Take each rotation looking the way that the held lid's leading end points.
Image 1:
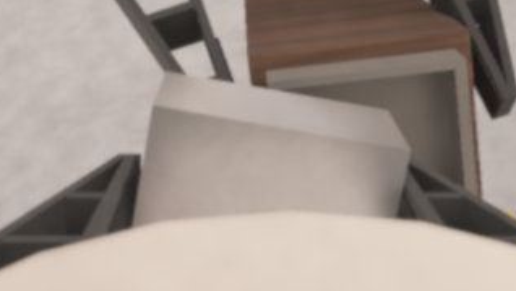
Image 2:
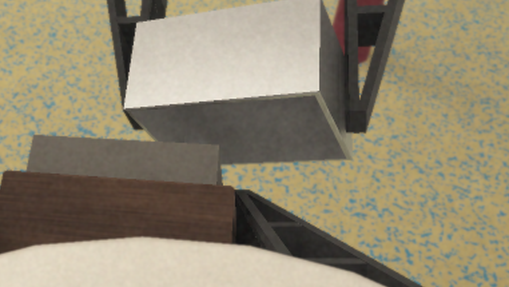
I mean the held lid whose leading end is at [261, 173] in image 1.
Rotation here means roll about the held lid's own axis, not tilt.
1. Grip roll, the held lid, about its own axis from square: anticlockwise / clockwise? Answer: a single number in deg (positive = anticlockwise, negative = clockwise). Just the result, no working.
-10
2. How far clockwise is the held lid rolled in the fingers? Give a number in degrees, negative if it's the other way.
10
